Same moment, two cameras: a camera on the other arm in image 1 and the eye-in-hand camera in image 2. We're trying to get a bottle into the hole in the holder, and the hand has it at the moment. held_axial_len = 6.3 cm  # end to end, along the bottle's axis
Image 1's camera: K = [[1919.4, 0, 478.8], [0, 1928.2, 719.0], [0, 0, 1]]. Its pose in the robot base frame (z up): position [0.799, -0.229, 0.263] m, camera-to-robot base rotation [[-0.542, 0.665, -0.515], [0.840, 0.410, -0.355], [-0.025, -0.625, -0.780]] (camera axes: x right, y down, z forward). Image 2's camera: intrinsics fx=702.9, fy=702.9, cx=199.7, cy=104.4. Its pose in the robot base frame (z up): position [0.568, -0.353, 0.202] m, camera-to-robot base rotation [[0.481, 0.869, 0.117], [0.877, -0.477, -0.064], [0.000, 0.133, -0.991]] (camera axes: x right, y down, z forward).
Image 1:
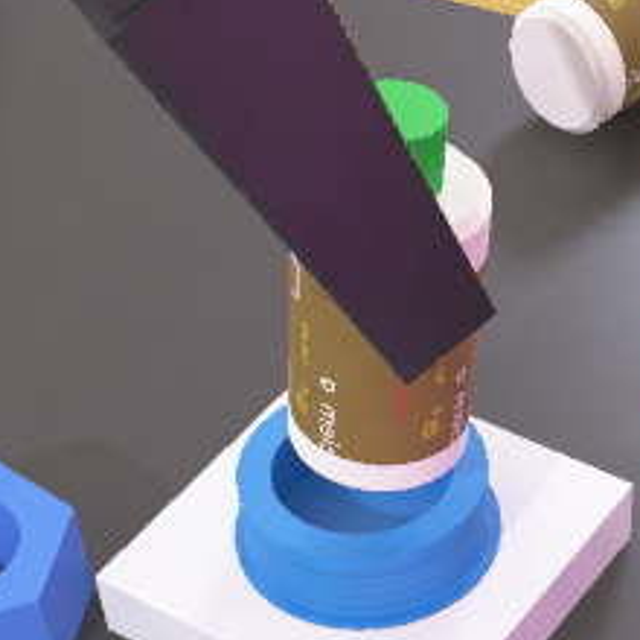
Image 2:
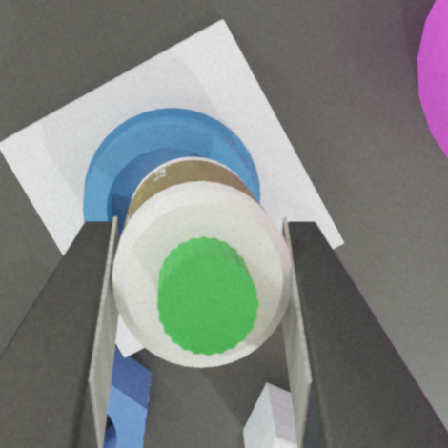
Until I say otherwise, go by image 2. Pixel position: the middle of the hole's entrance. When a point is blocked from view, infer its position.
(170, 210)
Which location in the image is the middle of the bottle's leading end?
(191, 219)
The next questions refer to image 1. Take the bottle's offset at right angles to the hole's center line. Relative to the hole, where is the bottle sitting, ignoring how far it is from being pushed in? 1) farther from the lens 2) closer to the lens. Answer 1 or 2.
2
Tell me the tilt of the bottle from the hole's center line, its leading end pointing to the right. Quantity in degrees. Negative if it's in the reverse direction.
-6
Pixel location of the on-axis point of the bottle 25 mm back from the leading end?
(384, 319)
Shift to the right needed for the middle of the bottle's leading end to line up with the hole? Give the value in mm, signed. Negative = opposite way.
-3.2
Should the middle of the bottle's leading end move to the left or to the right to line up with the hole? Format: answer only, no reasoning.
Left
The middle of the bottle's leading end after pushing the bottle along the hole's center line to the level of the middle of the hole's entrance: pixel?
(382, 485)
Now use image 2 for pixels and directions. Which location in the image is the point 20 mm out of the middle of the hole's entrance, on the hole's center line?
(166, 235)
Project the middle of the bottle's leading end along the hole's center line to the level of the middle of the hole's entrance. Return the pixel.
(192, 206)
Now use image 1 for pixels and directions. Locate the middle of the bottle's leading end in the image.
(378, 436)
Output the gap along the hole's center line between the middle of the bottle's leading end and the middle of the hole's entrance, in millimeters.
11.5
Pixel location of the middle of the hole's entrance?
(362, 467)
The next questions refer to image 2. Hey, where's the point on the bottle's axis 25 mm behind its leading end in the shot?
(196, 244)
